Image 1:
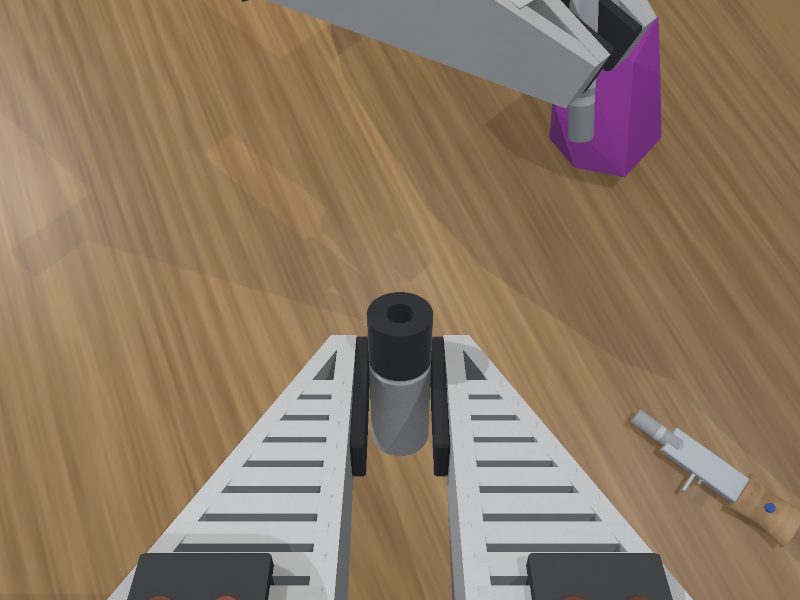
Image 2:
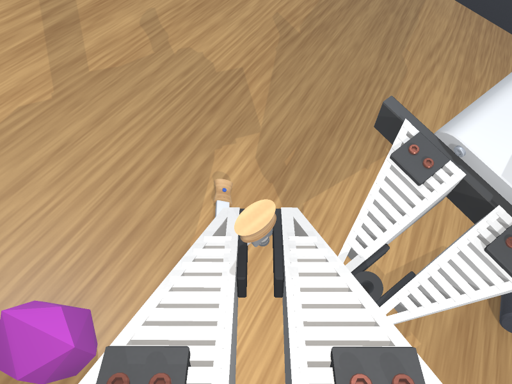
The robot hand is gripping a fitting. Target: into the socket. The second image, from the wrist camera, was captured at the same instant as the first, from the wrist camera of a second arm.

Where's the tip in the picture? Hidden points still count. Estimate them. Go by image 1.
(580, 137)
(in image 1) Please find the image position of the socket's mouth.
(400, 313)
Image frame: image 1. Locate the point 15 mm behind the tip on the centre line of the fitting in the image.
(582, 53)
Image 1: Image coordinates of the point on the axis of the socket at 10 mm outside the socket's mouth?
(400, 268)
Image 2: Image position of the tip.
(262, 239)
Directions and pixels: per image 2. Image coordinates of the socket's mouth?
(366, 287)
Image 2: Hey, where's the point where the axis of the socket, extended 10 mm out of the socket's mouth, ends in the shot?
(371, 282)
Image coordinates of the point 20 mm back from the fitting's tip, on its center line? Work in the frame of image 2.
(260, 232)
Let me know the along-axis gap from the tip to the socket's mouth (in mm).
22.8
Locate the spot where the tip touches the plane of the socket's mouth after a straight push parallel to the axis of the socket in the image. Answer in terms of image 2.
(265, 255)
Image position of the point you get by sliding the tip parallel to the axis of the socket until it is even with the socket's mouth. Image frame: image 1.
(561, 241)
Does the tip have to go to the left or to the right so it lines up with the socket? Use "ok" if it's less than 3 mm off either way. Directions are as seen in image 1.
left
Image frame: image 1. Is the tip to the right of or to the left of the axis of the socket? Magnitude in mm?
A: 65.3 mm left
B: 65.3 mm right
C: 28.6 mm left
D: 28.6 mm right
D
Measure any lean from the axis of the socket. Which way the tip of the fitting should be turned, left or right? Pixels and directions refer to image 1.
It should be turned to the left.
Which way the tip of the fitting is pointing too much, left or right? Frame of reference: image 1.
It points too much to the right.
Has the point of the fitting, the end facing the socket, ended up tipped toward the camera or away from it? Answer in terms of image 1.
Toward the camera
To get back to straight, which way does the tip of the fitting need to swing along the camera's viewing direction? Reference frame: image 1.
Away from the camera
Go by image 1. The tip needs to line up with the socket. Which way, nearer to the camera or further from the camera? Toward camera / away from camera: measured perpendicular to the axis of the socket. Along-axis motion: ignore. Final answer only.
nearer
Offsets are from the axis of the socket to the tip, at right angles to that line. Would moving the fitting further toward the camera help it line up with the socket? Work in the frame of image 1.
Yes
